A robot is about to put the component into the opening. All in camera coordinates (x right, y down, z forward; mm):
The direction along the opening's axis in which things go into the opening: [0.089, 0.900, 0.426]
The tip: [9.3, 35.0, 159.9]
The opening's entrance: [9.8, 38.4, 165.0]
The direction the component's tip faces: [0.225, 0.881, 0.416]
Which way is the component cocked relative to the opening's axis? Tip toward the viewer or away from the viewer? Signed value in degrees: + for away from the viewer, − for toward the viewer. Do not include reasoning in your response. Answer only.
0
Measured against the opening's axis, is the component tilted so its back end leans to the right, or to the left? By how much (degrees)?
Left, 8°
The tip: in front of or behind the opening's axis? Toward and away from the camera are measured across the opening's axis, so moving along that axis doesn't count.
In front
